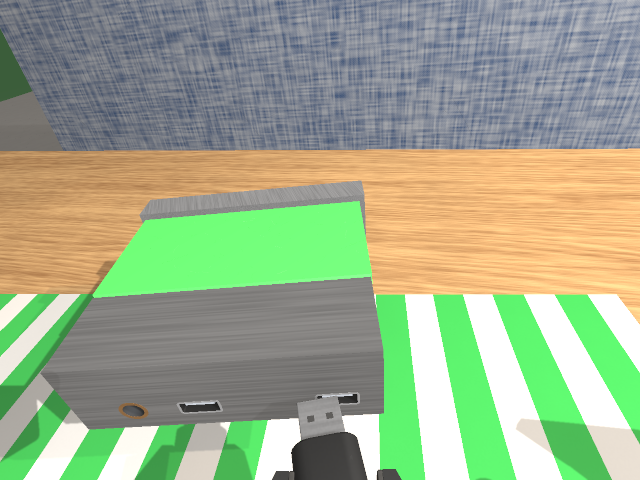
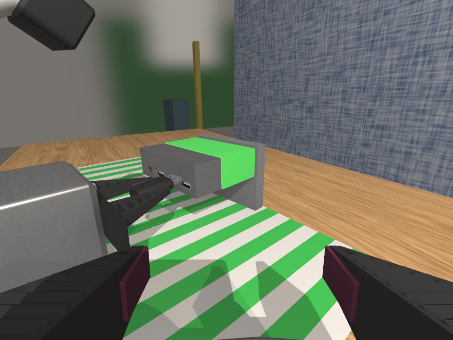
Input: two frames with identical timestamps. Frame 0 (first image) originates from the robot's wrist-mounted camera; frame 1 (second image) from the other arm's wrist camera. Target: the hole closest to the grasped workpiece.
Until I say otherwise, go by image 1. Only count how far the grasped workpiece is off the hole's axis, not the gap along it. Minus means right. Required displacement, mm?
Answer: -6.2 mm
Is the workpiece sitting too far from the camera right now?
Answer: No
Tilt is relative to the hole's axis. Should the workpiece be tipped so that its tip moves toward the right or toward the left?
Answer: Its tip should move toward the right.
